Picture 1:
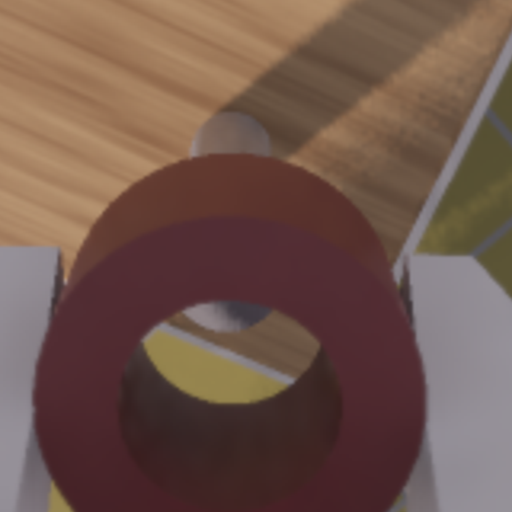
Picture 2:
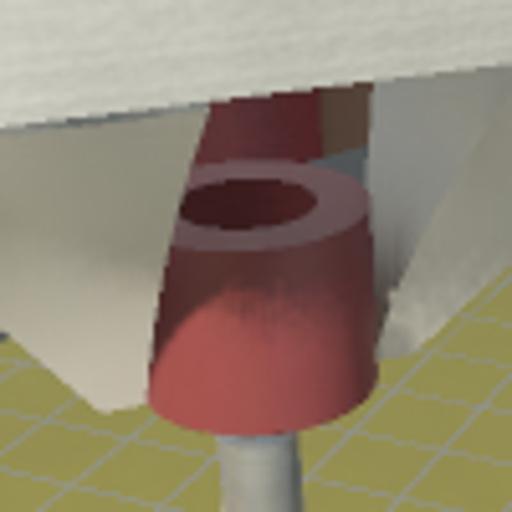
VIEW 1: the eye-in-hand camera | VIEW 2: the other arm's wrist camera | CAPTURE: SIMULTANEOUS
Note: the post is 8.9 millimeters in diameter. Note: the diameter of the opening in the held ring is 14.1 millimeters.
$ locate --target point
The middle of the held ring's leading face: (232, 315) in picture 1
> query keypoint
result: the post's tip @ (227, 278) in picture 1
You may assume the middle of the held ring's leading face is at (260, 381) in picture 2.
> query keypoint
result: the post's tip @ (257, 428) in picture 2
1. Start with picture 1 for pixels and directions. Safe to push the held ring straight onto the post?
Yes. It's lined up and straight, so guide it straight on.

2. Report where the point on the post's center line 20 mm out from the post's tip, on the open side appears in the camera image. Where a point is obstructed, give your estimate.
(224, 361)

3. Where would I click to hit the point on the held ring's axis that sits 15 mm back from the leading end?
(230, 384)

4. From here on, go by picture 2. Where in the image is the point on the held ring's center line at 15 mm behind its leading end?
(249, 246)

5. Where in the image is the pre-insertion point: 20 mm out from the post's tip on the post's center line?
(242, 253)

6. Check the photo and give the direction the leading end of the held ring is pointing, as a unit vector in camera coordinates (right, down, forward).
[0.00, 0.84, 0.55]

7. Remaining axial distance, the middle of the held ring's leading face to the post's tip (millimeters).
6.1 mm

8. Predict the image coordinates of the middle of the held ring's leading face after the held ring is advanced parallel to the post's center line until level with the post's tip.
(264, 432)

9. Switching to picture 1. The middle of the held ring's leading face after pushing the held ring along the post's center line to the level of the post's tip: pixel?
(232, 292)
